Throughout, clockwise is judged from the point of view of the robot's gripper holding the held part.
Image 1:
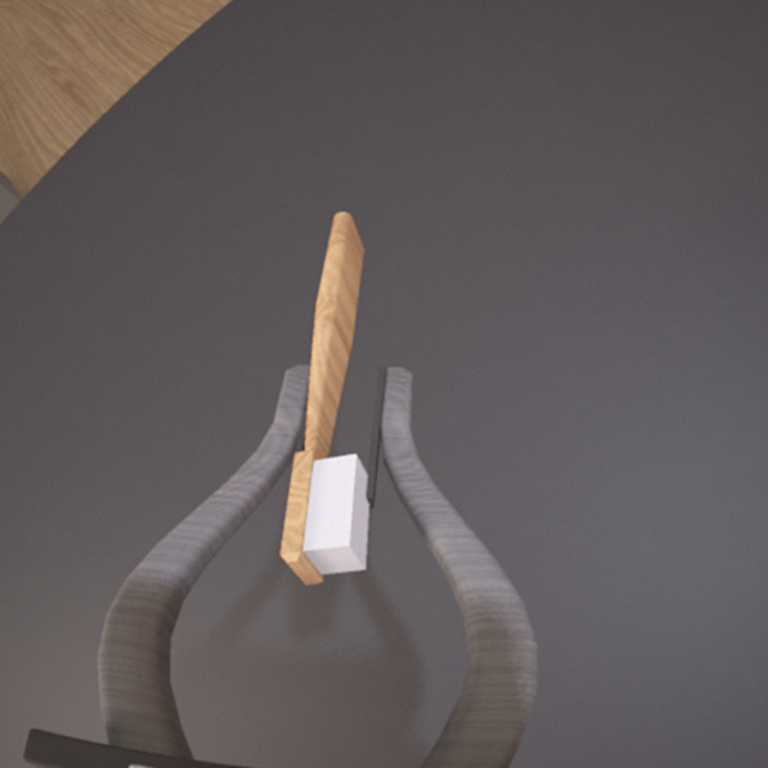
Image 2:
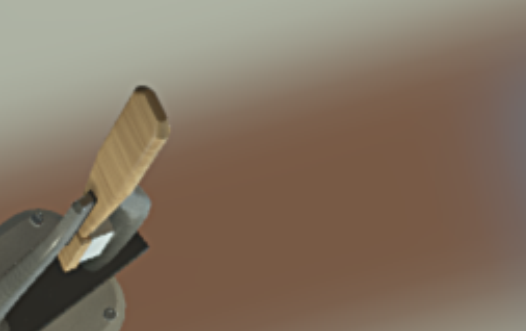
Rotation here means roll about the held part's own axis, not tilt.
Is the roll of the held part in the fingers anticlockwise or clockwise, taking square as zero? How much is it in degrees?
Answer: 15 degrees anticlockwise
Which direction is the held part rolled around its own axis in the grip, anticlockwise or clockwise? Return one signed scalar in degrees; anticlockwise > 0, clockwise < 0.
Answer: 15
